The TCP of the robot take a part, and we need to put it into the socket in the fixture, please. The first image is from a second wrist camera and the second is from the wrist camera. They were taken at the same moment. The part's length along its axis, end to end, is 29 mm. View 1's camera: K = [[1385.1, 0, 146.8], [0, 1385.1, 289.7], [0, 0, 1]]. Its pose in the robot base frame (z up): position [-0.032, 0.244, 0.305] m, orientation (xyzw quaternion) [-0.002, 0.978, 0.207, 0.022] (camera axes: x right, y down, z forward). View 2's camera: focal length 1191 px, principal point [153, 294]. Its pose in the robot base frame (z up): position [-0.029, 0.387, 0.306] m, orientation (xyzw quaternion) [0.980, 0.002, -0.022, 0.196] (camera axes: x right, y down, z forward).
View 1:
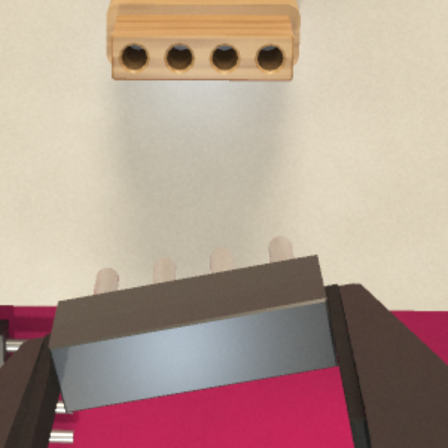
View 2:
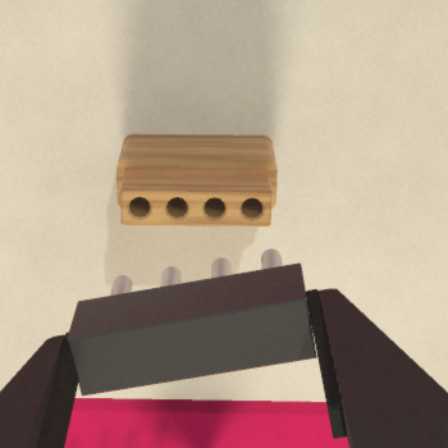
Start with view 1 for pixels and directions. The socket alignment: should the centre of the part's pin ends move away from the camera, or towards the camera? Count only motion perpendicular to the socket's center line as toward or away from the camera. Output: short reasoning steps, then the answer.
View 1: leading end at [193, 262], socket at [202, 58]
View 2: leading end at [196, 271], socket at [195, 208]
Let g be the gap along the axis, d the offset away from view 1's camera, and s the offset to the right in view 1
s ≈ -0.4 mm
In view 1 it looks 27.4 mm out along the axis: 0.25 g + 0.97 d = 27.4
In view 2 it looks 10.0 mm out along the axis: 0.32 g - 0.95 d = 10.0
Solving: g = 65.2 mm, d = 11.4 mm
Answer: Towards
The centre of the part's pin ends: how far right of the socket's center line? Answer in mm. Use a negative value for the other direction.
-0.4
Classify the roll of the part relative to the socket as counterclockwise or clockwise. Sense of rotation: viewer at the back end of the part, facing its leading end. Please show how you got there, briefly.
Across its leading end, its midline runs from [97, 279] to [290, 244]
Matched to the socket, that would run from [95, 261] to [291, 263]
So it's rolled about 12° counterclockwise
Answer: Counterclockwise
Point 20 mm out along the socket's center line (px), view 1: [201, 89]
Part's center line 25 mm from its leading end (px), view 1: [193, 343]
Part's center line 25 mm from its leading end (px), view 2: [192, 337]
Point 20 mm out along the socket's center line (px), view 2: [194, 240]
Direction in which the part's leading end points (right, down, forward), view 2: [0.06, -0.38, 0.92]
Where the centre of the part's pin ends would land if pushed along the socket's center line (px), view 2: [199, 156]
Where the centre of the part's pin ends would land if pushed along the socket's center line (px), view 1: [197, 121]
